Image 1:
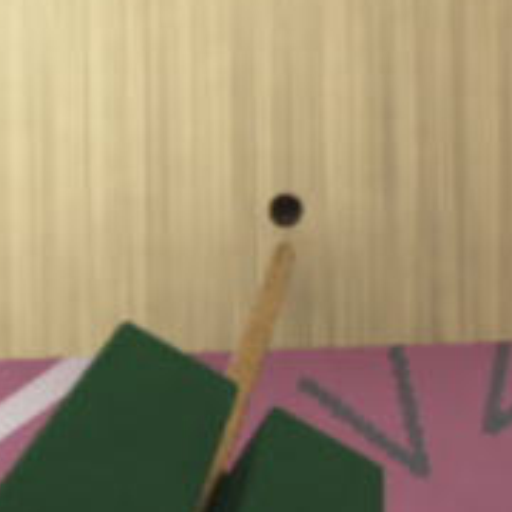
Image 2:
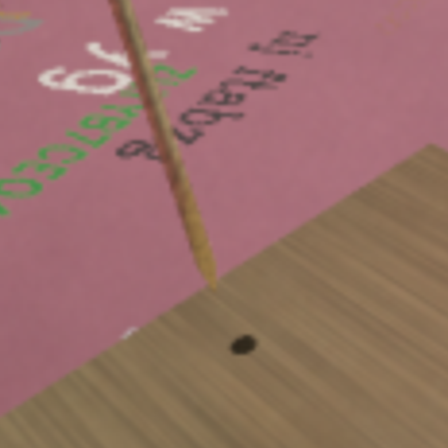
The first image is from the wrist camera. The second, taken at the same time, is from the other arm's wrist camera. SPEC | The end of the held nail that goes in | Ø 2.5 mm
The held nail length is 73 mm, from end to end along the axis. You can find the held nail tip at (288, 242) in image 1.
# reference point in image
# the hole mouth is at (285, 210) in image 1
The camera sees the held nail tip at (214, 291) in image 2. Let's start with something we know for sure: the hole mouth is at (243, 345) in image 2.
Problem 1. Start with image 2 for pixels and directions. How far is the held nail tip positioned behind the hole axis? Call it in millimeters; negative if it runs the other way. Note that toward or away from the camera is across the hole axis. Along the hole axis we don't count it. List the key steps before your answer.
Tip at (214, 291), hole at (243, 345)
Gap along the axis ≈ 7.9 mm
Pushed straight in, it lands at (230, 337)
Its miss has a component of 11.2 px away from the viewer
Scale that way ≈ 4.93 px/mm
Offset = 11.2 / 4.93 = 2.3 mm
Answer: 2.3
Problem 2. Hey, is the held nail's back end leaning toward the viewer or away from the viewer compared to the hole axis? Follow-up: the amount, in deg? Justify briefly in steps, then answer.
Tip at (214, 291)
30 mm back along its center line: (139, 61)
If it were straight, that would be at (144, 84)
The difference has a component of 30.7 px away from the viewer
At about 4.11 px/mm, that's 30.7 / 4.11 = 7.5 mm
Its back end leans asin(7.5 / 30) = 14° that way, so its tip points toward the viewer
Answer: Away, 14 degrees
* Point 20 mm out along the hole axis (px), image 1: (282, 226)
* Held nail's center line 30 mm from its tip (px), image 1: (246, 360)
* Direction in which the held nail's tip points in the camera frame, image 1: [-0.04, -0.23, 0.97]
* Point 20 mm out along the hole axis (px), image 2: (202, 220)
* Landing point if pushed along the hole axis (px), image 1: (289, 235)
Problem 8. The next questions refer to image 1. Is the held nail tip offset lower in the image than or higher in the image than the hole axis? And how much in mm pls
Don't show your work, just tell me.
Lower, 2.6 mm
